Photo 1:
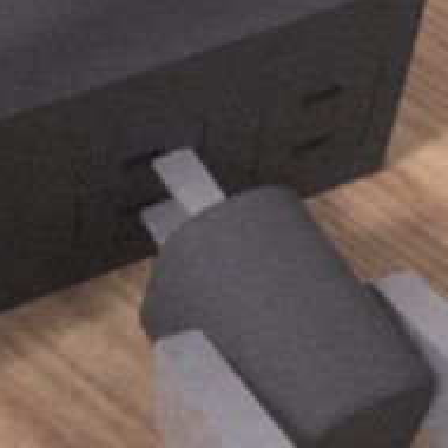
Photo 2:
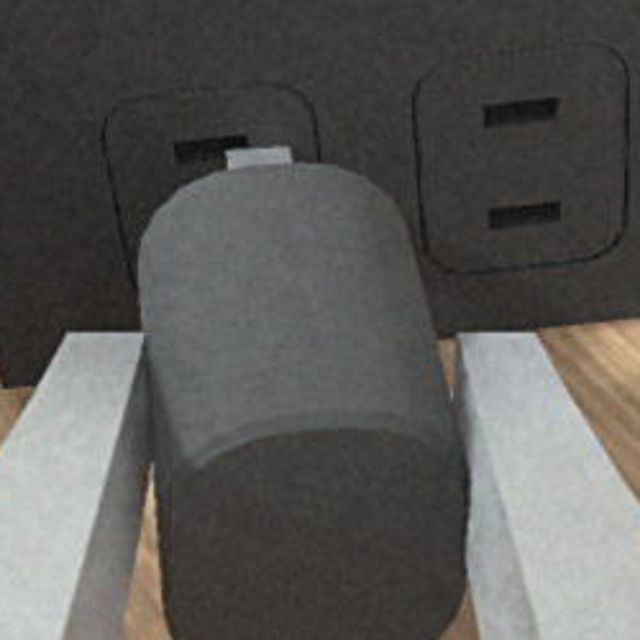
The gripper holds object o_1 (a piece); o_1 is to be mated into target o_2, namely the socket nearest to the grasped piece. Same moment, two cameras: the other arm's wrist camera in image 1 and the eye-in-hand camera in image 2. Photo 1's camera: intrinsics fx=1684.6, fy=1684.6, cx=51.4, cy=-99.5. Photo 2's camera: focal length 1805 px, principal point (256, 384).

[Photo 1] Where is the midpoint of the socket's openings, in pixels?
(140, 184)
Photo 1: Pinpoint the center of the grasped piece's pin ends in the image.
(163, 180)
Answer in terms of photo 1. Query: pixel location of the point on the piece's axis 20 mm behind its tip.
(231, 281)
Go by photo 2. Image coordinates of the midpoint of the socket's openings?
(219, 200)
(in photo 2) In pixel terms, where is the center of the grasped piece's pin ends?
(258, 204)
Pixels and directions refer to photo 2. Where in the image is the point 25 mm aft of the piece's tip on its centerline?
(283, 360)
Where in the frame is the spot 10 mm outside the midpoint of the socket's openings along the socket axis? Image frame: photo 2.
(221, 259)
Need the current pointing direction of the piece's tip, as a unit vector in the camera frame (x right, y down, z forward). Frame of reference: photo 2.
[-0.09, -0.65, 0.75]
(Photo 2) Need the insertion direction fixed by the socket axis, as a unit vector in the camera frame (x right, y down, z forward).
[-0.03, -0.65, 0.76]
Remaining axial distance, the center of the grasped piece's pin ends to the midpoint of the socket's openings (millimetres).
0.4 mm
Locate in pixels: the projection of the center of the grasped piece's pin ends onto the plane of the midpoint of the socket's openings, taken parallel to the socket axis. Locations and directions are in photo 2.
(258, 202)
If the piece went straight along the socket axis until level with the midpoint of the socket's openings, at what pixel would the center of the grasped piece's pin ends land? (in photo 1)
(162, 179)
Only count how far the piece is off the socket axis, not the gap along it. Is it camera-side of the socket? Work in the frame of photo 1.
No.
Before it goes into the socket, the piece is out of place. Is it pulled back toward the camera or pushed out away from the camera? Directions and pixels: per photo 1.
Pushed out
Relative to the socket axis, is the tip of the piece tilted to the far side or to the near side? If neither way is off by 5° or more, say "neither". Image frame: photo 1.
neither
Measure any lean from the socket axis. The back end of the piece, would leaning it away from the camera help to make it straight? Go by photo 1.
No
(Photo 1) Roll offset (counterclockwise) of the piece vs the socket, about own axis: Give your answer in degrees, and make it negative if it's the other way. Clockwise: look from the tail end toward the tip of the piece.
-6
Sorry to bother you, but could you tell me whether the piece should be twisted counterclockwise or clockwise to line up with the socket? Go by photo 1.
Counterclockwise
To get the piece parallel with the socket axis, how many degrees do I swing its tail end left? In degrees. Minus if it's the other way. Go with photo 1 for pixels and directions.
3
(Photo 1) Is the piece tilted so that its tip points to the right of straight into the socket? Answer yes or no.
no
